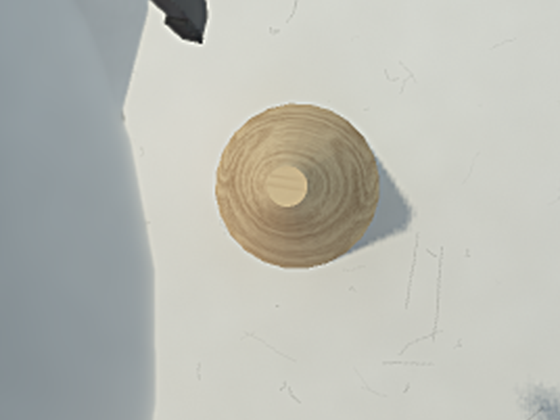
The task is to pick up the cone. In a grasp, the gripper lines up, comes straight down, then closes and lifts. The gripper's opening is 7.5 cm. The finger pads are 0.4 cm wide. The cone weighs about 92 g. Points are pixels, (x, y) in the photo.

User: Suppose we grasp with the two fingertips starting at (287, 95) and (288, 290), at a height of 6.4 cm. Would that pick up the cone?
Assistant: Yes.
